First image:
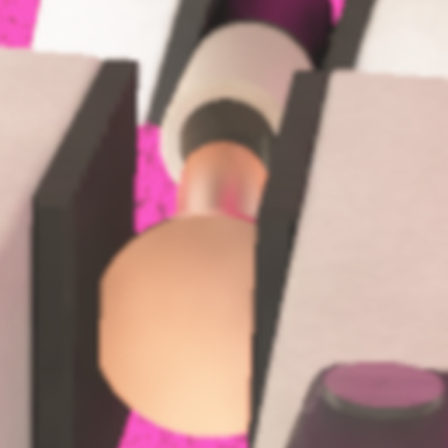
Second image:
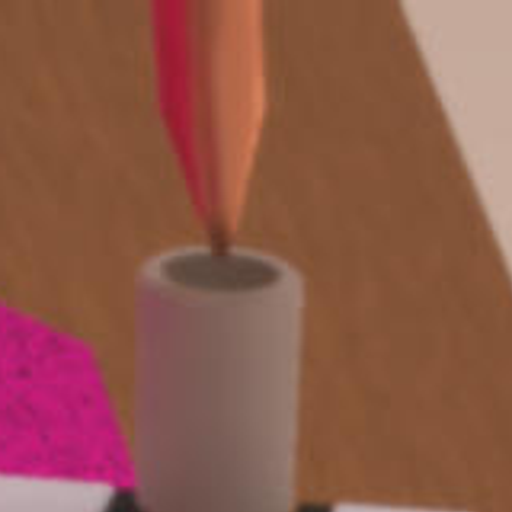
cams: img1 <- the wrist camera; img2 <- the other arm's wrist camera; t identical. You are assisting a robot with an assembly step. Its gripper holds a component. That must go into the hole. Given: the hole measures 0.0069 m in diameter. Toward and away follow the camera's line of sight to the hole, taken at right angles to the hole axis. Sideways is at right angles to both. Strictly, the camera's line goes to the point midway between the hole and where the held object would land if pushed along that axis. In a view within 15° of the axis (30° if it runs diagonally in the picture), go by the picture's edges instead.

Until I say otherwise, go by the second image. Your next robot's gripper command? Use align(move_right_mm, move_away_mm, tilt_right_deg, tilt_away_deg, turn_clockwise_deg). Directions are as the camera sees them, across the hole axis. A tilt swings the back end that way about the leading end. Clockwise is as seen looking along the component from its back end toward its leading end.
align(0.0, -0.3, 5, 5, 0)
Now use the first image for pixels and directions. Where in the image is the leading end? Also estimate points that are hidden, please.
(226, 153)
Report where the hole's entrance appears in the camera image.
(227, 145)
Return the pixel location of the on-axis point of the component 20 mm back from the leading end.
(218, 234)
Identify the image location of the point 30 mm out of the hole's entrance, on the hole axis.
(165, 307)
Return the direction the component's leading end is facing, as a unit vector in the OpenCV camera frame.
[-0.06, -0.33, 0.94]
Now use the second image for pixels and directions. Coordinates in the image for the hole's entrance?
(220, 271)
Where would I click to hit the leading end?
(220, 256)
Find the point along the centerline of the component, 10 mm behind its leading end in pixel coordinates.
(210, 83)
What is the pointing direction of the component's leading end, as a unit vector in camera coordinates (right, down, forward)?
[0.00, 0.80, 0.60]
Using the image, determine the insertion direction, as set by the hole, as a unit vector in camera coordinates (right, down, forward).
[-0.08, 0.85, 0.52]
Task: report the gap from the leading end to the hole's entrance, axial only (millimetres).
0.8
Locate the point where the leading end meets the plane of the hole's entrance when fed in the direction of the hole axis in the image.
(220, 270)
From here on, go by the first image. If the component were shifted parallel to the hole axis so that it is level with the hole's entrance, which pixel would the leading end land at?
(227, 149)
